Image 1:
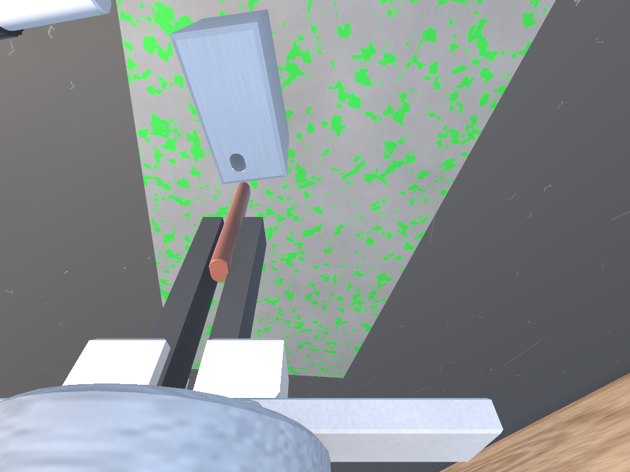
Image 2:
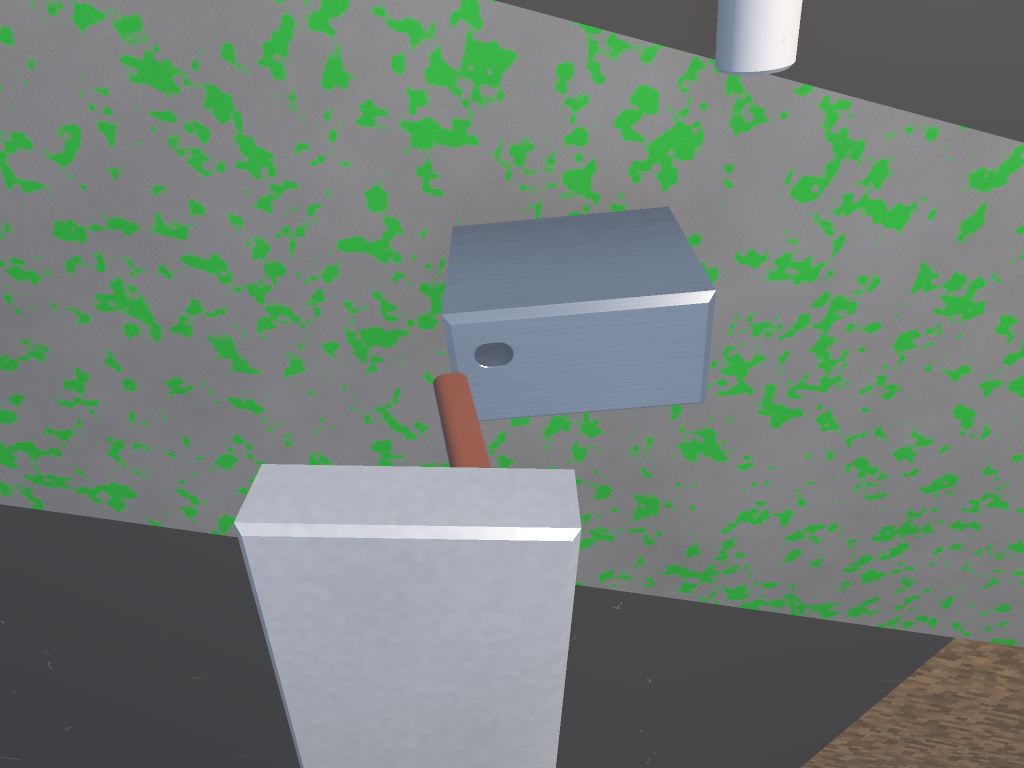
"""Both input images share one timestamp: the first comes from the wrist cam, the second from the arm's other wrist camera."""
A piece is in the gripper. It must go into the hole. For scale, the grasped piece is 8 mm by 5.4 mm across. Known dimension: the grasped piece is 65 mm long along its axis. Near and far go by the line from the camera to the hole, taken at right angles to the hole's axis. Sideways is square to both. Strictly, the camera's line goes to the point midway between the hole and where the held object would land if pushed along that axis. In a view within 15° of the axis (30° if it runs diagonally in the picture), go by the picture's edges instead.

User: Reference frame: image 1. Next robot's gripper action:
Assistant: Swing the piece's back end 12° to the far side, pivoting on its leading end. Twist it 6° counterclockwise, as seen from its back end. Shift the piece 6 mm left and 8 mm to the near side. Then push it straight in.
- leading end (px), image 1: (244, 190)
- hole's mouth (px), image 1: (237, 163)
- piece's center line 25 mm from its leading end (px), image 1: (237, 212)
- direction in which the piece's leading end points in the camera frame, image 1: [-0.09, -0.48, 0.87]
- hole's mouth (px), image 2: (493, 355)
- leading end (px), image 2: (450, 381)
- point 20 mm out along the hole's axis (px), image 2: (493, 407)
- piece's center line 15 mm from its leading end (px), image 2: (460, 425)
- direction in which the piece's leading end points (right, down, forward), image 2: [-0.21, -0.61, 0.76]
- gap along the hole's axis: 7 mm
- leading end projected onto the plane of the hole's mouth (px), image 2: (452, 363)
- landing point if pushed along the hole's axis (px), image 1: (246, 181)
